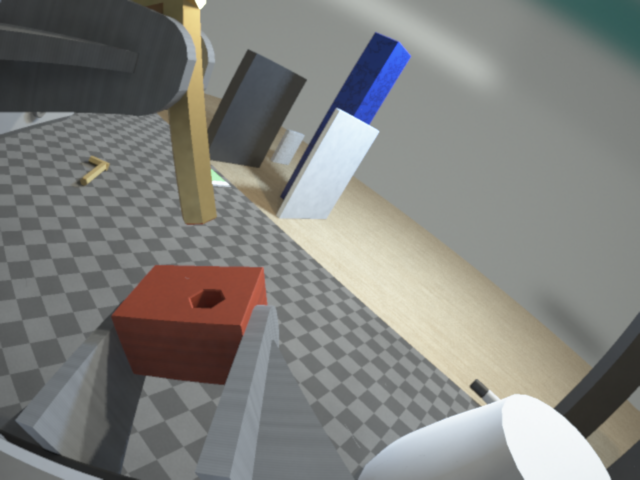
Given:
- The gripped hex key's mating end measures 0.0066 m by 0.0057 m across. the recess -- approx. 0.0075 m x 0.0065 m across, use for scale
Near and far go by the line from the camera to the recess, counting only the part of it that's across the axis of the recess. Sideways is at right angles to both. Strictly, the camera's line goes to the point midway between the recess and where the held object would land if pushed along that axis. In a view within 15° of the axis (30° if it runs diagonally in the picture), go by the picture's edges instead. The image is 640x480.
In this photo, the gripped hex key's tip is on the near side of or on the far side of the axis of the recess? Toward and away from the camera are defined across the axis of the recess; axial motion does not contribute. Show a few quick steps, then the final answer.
Leading end at (199, 219), recess at (206, 298)
Gap along the axis ≈ 17.4 mm
Pushed straight in, it lands at (214, 302)
Its miss has a component of 5.8 px to the near side
Scale that way ≈ 2.66 px/mm
Offset = 5.8 / 2.66 = 2.2 mm
Final answer: Near side
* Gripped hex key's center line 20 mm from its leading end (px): (185, 104)
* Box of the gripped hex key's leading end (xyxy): [183, 213, 216, 225]
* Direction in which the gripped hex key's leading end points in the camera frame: [0.02, 0.91, 0.42]
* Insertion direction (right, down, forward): [0.01, 0.91, 0.41]
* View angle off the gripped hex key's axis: 71°
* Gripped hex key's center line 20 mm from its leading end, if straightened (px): (187, 104)
